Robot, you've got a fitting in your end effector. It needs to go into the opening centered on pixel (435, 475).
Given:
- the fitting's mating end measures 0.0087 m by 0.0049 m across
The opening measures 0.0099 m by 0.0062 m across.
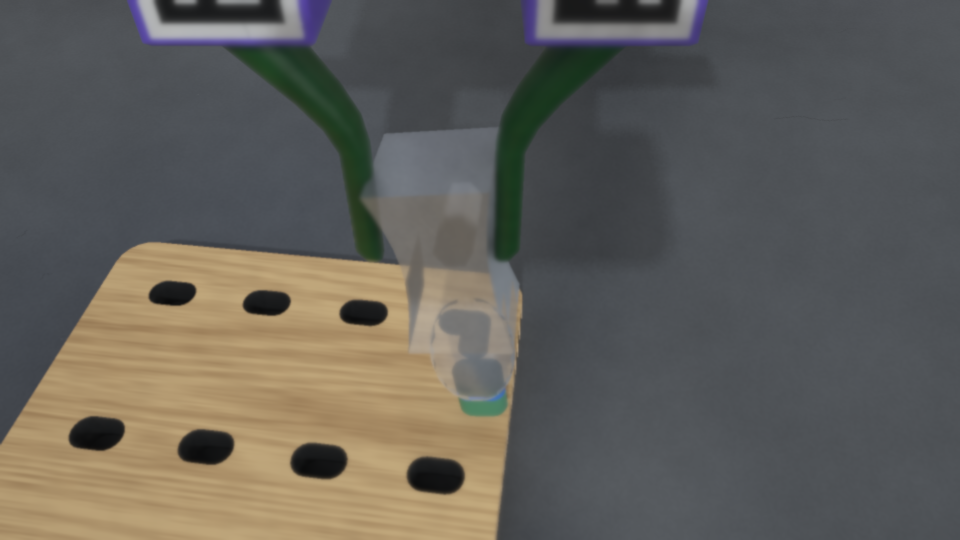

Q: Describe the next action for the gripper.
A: Tilt the fitting's tail end 6° to the right and 8° nearer to the camera, pivoting on its tip. Turn it 2° clockwise, as seen from its tail end. Shift the fitting 9.7 mm to the left and 10.8 mm nearer to the camera. Then guide it straight in.
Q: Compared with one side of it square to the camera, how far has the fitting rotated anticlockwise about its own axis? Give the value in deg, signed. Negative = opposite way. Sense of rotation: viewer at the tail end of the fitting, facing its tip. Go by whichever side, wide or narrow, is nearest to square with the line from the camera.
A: -15
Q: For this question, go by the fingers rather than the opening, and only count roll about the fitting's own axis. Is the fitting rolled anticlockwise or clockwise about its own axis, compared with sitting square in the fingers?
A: clockwise
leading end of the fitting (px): [484, 405]
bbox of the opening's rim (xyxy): [407, 457, 463, 493]
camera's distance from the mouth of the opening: 12.3 cm
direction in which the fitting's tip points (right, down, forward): [0.13, 0.73, 0.67]
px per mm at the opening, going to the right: 5.7
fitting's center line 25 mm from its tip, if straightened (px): [482, 326]
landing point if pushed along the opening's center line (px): [484, 414]
